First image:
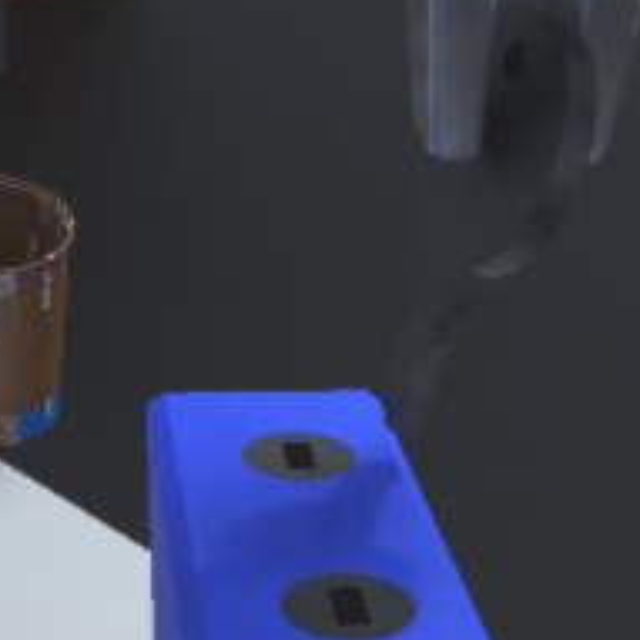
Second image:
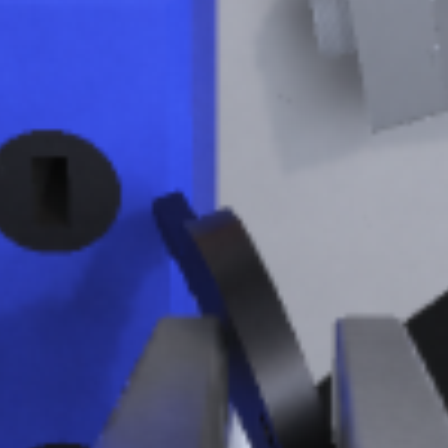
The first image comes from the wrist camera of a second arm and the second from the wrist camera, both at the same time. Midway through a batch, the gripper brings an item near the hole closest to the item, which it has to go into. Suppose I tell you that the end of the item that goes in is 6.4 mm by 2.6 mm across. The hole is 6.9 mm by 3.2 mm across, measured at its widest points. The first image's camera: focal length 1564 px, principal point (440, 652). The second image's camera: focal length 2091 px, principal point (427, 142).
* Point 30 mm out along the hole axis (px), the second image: (5, 372)
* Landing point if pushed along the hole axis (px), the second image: (170, 197)
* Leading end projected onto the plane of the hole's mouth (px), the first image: (395, 455)
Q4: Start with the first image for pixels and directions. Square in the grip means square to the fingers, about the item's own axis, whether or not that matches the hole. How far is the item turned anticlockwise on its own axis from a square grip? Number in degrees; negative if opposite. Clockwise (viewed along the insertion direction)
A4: 16
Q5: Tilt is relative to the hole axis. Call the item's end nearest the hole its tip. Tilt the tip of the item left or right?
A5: Right
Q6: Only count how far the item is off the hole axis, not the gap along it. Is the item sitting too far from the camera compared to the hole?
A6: Yes
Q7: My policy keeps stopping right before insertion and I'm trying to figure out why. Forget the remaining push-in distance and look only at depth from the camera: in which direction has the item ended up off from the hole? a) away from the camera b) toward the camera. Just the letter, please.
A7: a
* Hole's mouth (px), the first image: (299, 455)
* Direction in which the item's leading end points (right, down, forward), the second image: [-0.33, -0.36, 0.87]
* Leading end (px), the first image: (397, 429)
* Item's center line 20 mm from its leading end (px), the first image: (461, 252)
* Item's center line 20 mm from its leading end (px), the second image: (225, 311)
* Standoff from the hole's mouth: 3.0 mm
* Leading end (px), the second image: (168, 212)
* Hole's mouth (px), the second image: (51, 192)
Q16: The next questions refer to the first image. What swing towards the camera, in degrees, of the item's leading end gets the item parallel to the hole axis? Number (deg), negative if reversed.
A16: -7
